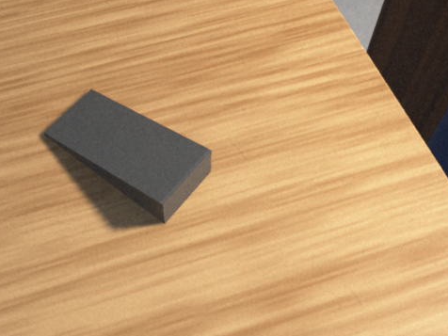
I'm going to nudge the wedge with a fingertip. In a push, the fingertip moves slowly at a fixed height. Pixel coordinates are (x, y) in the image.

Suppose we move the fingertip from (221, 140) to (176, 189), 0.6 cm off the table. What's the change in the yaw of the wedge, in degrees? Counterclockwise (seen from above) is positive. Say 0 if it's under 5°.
-26
